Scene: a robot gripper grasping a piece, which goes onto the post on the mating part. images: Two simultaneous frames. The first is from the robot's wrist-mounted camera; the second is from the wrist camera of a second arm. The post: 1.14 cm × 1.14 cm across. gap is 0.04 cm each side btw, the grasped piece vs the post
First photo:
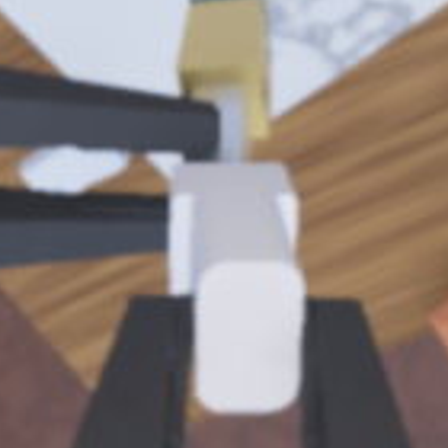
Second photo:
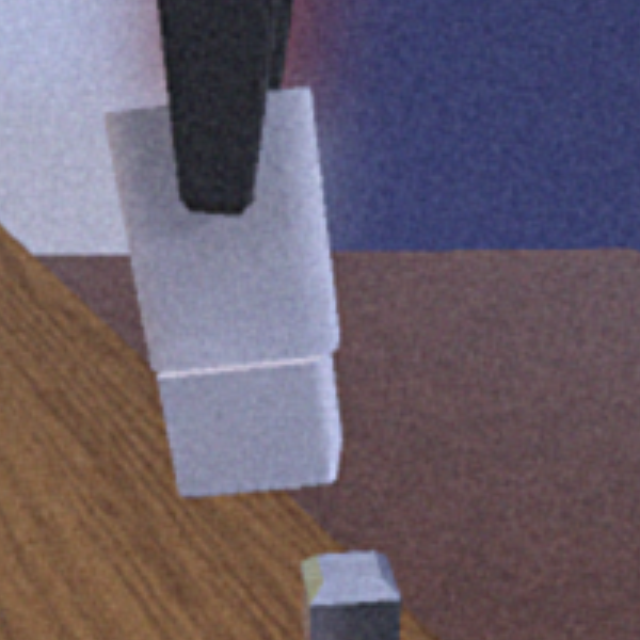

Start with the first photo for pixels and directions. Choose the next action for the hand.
Swing the piece's tail end 5.5° left and 6.7° to the far side, pivoting on its leading end. Twist it 9.4° counterclockwise, as seen from its tail end. Shift the piece 3 mm left and 11 mm to the far side. Then guide it straight on.
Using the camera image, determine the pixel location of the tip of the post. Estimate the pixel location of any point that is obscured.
(210, 234)
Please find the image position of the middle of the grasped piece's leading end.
(227, 215)
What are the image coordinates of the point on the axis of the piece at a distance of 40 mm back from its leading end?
(247, 332)
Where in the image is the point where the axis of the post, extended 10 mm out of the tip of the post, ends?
(207, 263)
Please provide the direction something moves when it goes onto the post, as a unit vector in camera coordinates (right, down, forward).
[0.01, -0.46, 0.89]
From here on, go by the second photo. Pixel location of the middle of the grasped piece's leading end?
(264, 467)
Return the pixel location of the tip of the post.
(349, 566)
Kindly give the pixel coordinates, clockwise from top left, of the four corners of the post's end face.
(317, 554), (373, 551), (382, 578), (323, 582)
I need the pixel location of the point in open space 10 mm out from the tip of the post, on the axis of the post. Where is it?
(348, 494)
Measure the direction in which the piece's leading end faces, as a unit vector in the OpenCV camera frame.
[0.11, 0.90, 0.41]
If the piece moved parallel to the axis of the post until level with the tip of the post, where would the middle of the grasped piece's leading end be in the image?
(268, 553)
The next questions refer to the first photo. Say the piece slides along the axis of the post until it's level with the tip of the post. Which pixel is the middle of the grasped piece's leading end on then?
(229, 182)
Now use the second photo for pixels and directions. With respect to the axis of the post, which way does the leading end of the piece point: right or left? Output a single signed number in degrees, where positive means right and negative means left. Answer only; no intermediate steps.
5.9
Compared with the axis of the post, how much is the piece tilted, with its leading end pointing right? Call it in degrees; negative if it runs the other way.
5.9
